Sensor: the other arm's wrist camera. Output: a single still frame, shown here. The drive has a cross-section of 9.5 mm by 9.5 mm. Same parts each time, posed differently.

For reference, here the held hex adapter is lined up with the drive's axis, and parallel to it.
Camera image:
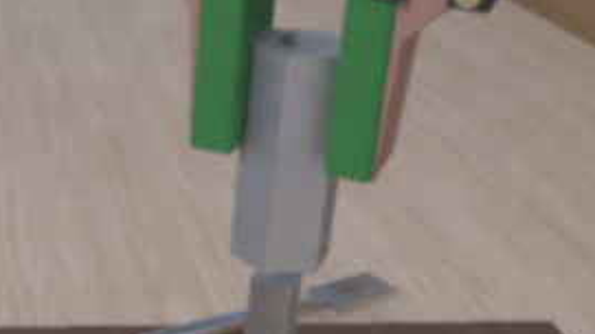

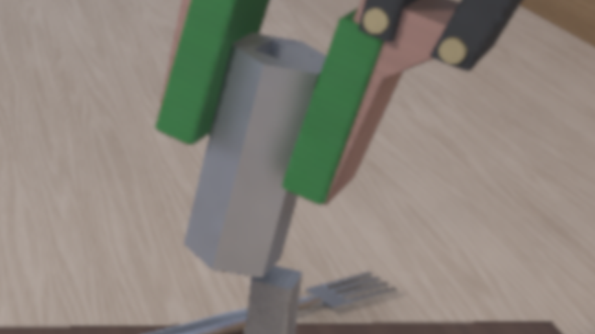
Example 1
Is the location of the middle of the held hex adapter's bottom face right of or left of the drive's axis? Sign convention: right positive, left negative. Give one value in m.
-0.0103

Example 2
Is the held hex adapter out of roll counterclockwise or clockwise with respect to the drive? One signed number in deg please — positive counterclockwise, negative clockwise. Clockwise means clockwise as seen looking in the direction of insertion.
-4

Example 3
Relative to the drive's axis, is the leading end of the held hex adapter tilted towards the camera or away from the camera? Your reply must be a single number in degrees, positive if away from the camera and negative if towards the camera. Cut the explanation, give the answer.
2
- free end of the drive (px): (276, 275)
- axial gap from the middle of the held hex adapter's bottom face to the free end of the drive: 0.0030 m

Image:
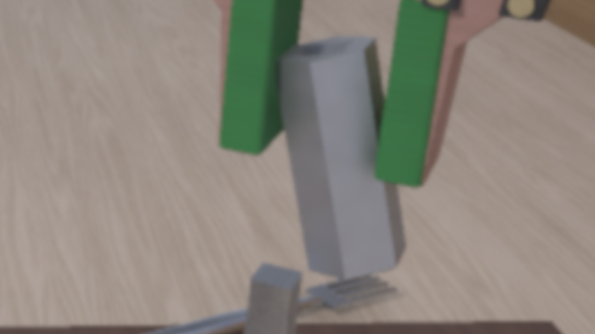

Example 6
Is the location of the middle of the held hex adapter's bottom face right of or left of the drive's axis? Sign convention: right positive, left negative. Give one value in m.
0.0171

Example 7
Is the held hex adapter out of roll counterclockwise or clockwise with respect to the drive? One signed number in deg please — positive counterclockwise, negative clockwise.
0

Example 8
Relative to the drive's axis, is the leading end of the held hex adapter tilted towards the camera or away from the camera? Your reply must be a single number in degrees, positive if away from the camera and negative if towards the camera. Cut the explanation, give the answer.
-3
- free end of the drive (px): (276, 275)
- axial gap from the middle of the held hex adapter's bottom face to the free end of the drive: 0.0046 m

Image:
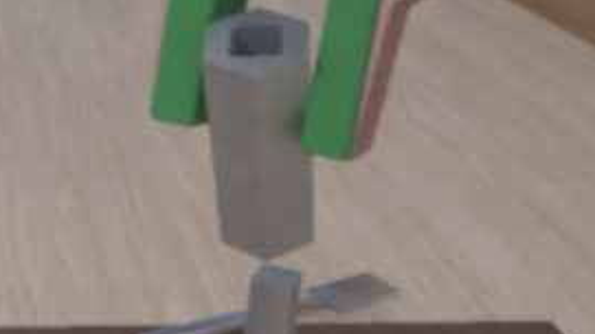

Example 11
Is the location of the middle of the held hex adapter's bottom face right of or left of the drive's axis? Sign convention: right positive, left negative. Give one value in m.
-0.0030

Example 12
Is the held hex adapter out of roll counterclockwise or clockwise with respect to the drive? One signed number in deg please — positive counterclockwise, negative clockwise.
16

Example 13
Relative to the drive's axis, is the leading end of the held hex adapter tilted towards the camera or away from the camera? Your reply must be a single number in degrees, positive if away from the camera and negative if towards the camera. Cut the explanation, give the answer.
20
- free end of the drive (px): (276, 275)
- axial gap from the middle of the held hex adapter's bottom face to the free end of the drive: 0.0140 m

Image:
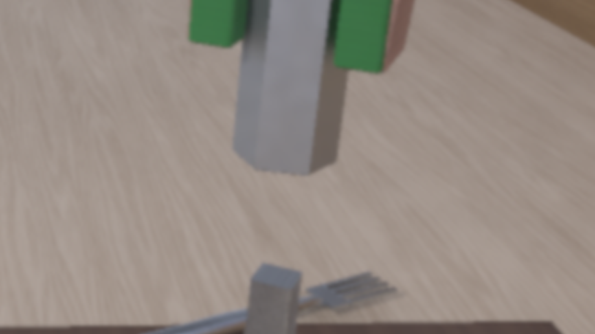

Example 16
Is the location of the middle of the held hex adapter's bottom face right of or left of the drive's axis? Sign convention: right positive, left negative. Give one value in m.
-0.0013

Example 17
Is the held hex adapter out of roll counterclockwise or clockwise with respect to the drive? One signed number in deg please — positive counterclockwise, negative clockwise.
-17

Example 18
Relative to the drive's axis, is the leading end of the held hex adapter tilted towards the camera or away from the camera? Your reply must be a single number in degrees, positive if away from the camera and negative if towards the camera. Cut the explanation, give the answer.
0
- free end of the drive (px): (276, 275)
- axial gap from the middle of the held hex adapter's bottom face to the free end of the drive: 0.0275 m
